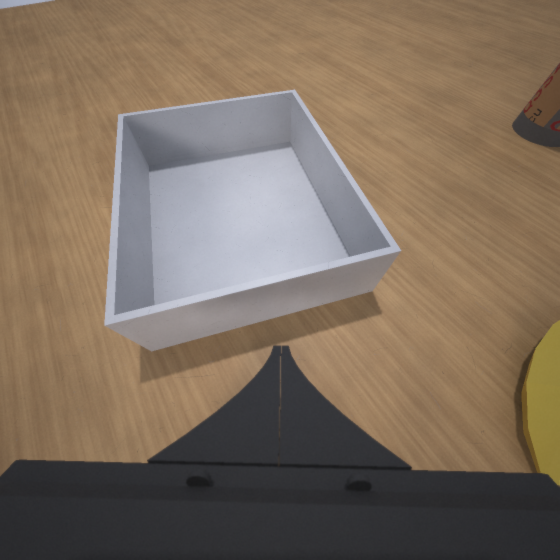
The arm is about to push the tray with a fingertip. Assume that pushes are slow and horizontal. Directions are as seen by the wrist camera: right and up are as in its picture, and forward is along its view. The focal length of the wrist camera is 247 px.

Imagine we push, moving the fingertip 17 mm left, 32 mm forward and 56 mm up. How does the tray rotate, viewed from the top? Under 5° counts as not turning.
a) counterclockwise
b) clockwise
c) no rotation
c

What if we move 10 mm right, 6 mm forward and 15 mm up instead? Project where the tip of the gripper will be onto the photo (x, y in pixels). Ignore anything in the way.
(302, 313)

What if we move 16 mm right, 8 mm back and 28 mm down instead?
(319, 422)

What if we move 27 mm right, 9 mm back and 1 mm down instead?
(348, 359)

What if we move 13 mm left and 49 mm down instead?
(252, 459)

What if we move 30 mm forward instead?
(280, 334)

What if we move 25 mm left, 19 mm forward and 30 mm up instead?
(233, 282)
